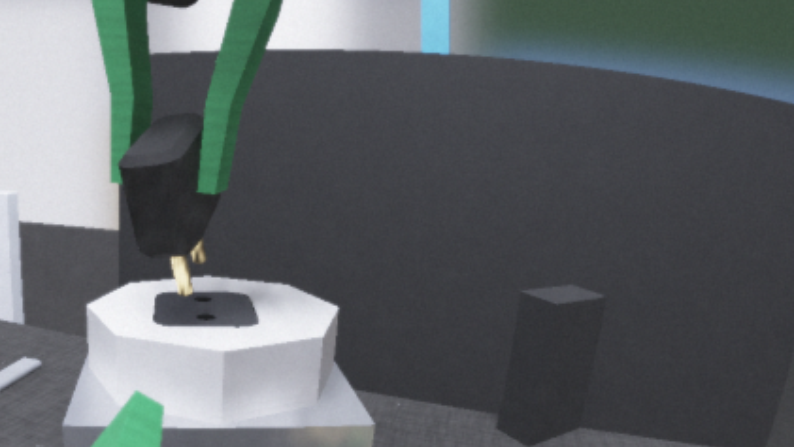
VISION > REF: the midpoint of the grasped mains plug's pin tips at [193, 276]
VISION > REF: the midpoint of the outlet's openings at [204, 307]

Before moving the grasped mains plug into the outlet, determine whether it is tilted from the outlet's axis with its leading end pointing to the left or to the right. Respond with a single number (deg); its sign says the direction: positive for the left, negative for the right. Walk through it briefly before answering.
Leading end at [193, 276]
30 mm back along its center line: [174, 183]
If it were straight, that would be at [195, 176]
The difference has a component of 19.8 px to the left
At about 3.52 px/mm, that's 19.8 / 3.52 = 5.6 mm
Its top leans asin(5.6 / 30) = 11° that way, so its leading end points to the right
Final answer: -11
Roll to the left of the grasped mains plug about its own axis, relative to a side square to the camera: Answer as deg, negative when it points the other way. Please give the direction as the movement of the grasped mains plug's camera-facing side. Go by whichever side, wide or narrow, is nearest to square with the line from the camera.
18
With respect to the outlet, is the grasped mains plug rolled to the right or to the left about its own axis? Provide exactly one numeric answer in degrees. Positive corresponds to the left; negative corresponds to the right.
16
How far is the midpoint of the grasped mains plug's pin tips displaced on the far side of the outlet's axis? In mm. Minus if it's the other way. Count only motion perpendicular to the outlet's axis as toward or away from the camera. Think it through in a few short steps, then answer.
Leading end at [193, 276], outlet at [204, 307]
Gap along the axis ≈ 9.4 mm
Pushed straight in, it lands at [192, 306]
Its miss has a component of 1.1 px further from the camera
Scale that way ≈ 0.93 px/mm
Offset = 1.1 / 0.93 = 1.2 mm
Final answer: 1.2
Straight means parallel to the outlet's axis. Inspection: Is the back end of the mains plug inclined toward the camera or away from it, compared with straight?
The back end is inclined 15° toward the camera.
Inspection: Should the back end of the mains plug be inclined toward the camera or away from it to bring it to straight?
The back end should be inclined 15° away from the camera.
